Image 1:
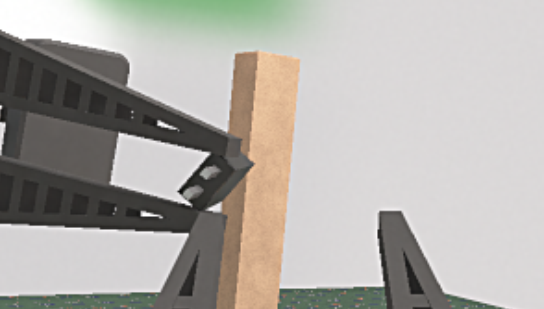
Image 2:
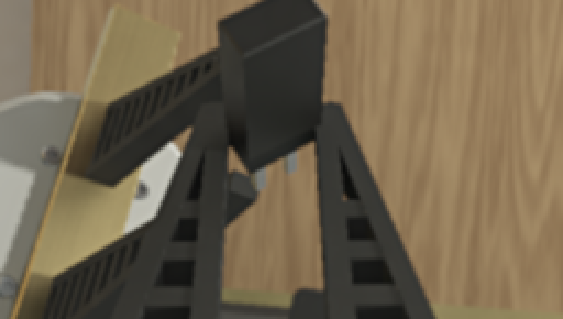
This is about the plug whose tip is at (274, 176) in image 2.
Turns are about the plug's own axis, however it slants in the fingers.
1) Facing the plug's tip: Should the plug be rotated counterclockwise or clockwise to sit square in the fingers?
Counterclockwise
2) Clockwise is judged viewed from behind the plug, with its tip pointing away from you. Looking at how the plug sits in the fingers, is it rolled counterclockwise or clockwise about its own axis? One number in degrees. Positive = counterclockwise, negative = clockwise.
30
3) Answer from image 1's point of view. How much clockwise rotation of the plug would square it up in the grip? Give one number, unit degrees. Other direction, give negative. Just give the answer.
-30
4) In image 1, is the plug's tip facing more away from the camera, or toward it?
Toward
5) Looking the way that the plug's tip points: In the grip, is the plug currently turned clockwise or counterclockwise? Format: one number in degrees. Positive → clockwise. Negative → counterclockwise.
-30
